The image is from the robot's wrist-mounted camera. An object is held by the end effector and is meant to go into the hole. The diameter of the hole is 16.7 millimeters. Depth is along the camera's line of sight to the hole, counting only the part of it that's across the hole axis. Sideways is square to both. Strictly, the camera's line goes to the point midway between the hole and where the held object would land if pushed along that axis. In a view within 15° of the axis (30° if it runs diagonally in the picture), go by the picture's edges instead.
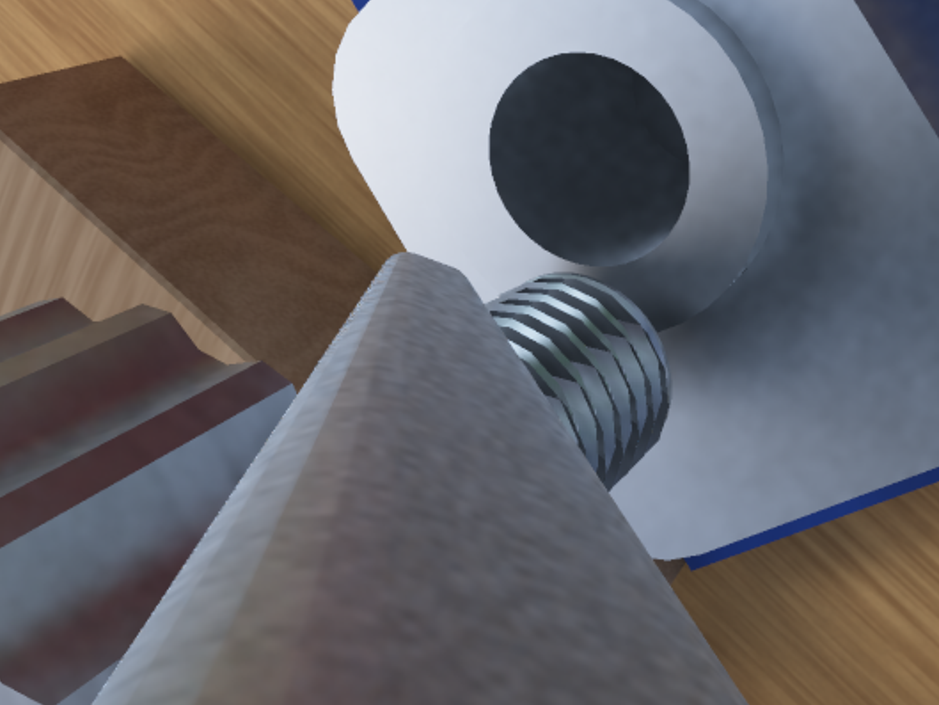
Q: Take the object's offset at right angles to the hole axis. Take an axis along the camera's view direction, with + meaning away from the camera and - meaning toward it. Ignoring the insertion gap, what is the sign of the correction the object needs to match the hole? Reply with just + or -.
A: -
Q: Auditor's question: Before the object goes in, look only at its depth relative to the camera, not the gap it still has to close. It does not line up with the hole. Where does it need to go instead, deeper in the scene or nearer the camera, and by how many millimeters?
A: Nearer the camera, 9.2 mm
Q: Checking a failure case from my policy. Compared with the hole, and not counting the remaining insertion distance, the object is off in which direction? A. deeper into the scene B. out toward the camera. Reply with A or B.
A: A
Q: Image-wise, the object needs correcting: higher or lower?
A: Higher
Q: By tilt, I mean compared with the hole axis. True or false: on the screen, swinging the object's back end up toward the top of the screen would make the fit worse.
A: True
